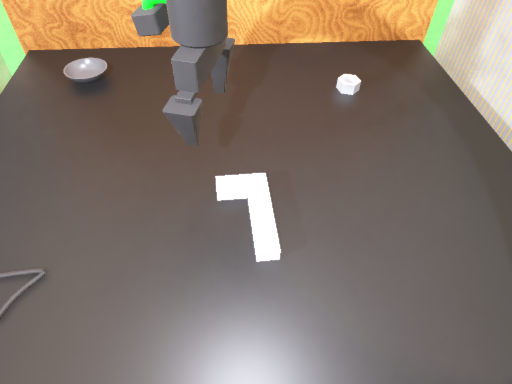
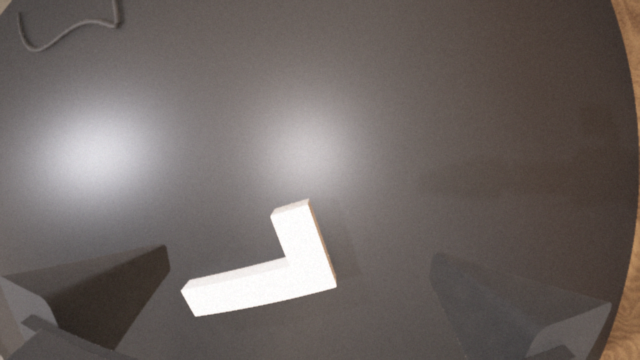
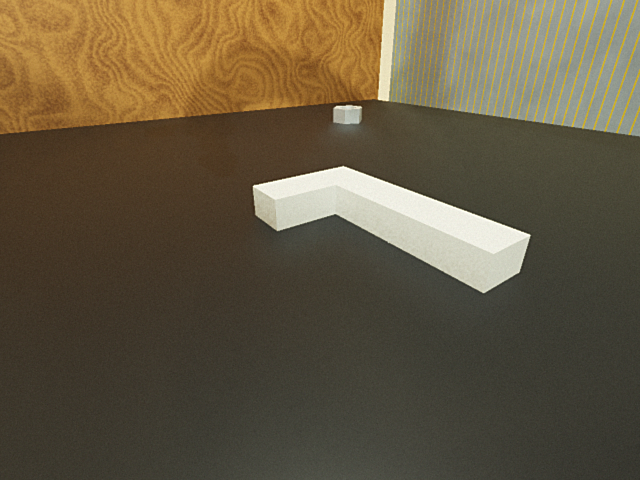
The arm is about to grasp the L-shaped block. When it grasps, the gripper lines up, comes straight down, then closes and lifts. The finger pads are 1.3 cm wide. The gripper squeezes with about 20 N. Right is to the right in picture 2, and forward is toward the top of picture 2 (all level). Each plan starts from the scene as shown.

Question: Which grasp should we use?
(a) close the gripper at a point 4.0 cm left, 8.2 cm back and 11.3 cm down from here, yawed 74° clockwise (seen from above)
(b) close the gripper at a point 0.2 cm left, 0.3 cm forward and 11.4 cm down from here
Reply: (a)
